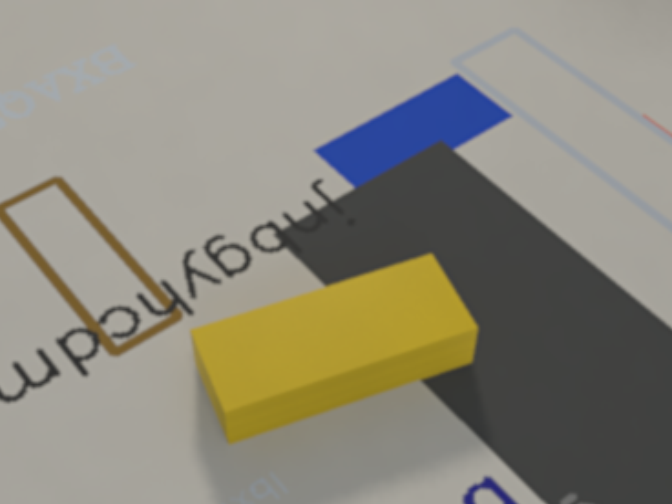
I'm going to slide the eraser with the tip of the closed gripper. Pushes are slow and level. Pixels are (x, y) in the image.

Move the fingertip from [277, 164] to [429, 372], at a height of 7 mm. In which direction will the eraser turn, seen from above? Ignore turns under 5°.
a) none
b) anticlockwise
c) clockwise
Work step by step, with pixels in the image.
In the image, it goes mostly down.
The center of mass is at [333, 346].
The push's line passes right of the center of mass.
Pushing down, right of the center of mass, turns it clockwise.
Answer: c
